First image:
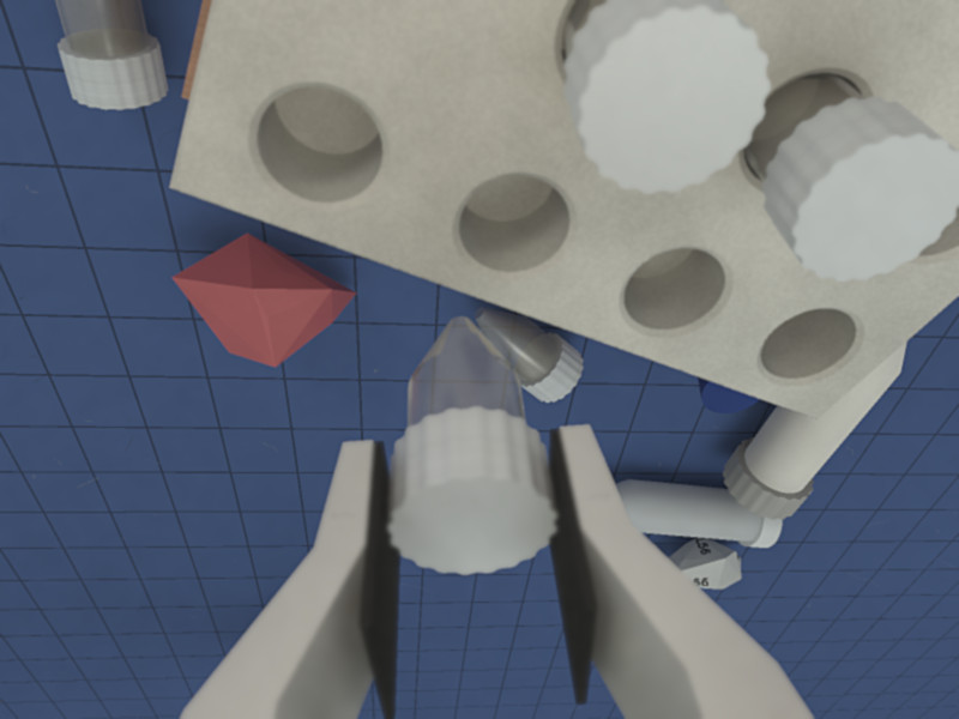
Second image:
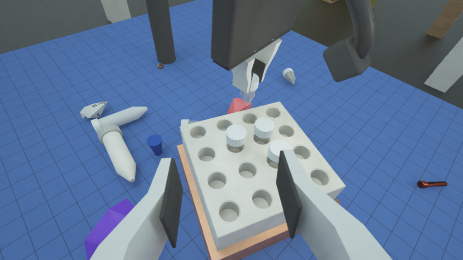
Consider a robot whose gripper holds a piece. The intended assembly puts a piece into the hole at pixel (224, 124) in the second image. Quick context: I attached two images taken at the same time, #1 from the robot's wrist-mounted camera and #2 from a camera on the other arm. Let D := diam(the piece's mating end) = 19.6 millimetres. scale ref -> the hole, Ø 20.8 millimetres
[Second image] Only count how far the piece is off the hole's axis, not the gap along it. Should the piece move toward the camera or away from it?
toward

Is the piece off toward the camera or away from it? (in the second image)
away

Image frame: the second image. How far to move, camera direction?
35 mm toward the camera.

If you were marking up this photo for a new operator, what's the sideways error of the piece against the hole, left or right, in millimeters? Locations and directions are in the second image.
Right, 27 mm
